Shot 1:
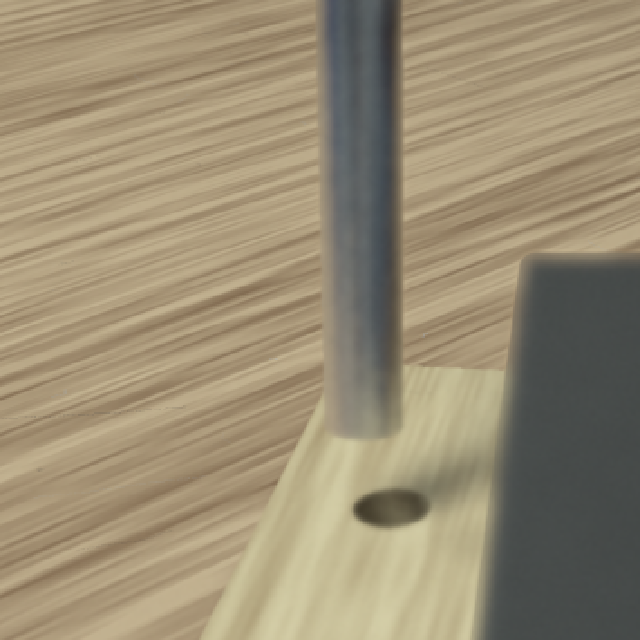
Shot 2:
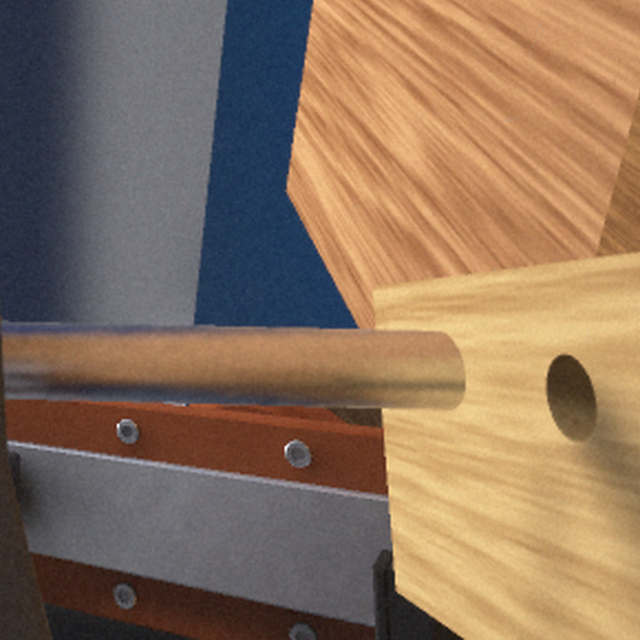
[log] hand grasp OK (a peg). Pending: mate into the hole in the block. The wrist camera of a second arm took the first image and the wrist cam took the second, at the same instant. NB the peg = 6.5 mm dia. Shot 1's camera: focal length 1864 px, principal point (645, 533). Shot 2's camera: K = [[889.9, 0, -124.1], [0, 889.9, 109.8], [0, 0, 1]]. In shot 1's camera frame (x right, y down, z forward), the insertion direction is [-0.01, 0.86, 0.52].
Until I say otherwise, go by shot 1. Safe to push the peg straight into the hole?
Not yet. Swing the peg's rear end 3.2° left and 5.8° to the near side, pivoting on its leading end. Move the peg 1.9 mm right and 1.1 mm to the far side. Then guide it straight in.
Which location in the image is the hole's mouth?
(391, 508)
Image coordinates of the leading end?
(363, 425)
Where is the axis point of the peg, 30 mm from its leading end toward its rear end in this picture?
(360, 63)
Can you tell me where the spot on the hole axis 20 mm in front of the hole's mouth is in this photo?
(378, 296)
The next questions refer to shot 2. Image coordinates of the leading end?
(442, 370)
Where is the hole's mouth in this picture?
(570, 397)
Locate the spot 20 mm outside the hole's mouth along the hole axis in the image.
(308, 382)
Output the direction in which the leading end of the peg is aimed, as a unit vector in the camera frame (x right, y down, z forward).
[1.00, 0.01, -0.05]
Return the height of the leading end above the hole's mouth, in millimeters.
8.8 mm
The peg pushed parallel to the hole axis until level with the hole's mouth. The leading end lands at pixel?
(557, 376)
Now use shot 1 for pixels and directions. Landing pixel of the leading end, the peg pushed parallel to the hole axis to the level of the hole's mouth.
(370, 515)
